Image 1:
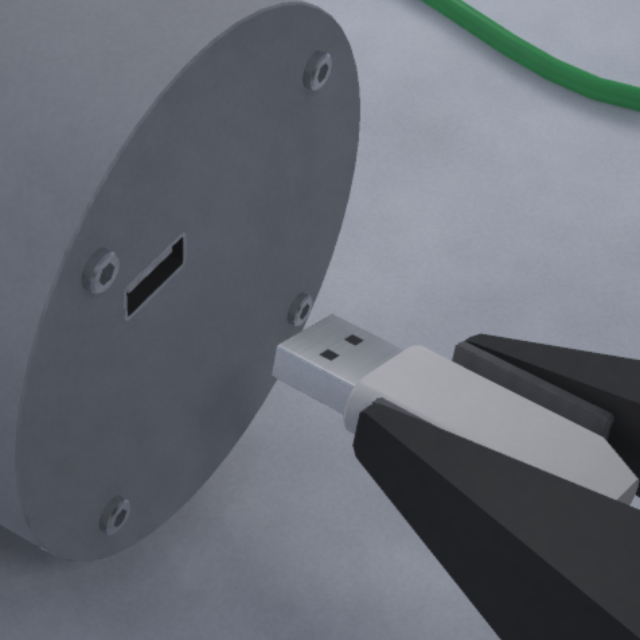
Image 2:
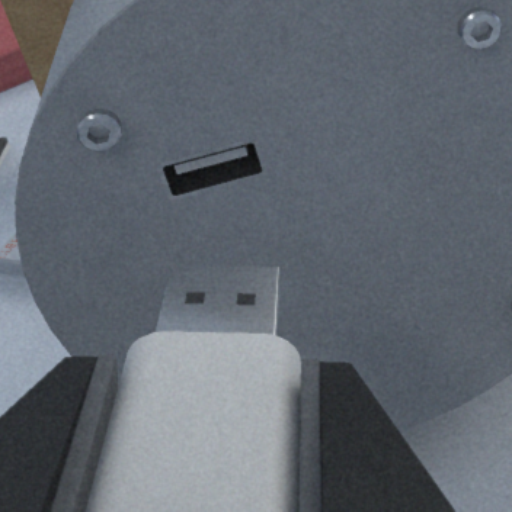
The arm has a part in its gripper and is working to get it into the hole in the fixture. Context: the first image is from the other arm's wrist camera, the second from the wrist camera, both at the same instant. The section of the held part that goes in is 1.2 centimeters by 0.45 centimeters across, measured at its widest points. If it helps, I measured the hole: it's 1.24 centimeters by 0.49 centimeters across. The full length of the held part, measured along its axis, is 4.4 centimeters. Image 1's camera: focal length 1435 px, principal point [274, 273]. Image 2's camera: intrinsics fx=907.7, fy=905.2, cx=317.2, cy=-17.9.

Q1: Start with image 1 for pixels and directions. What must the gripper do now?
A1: Swing the part's rear end 7 degrees away from the viewer, pivoting on its tip. Turn it 15 degrees anticlockwise, as seen from its rear end. Move the part 1 mm toward the viewer. Then push it straight in.
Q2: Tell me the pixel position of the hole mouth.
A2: [155, 276]
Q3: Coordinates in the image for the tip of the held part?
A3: [301, 343]
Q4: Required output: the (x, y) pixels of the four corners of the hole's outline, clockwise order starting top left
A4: [126, 289], [183, 235], [183, 263], [127, 317]
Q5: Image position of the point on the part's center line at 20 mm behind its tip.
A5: [437, 414]
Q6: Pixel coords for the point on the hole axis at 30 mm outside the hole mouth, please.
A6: [357, 373]
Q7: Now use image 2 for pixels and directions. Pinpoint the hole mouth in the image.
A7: [212, 169]
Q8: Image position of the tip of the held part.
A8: [225, 281]
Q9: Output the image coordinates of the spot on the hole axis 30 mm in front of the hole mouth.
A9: [216, 335]
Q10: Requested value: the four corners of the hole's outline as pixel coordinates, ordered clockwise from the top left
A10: [161, 166], [253, 141], [263, 172], [172, 196]
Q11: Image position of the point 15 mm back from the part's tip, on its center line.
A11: [211, 383]
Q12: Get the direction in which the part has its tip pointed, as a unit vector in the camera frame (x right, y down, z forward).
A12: [-0.01, -0.33, 0.94]
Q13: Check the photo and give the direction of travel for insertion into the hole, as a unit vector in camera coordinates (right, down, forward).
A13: [-0.12, -0.37, 0.92]
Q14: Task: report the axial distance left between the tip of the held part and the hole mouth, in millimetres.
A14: 22 mm
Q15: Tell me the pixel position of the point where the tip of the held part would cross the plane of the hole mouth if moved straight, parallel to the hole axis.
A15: [221, 171]
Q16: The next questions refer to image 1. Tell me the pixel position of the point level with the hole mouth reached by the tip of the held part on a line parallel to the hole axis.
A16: [160, 275]
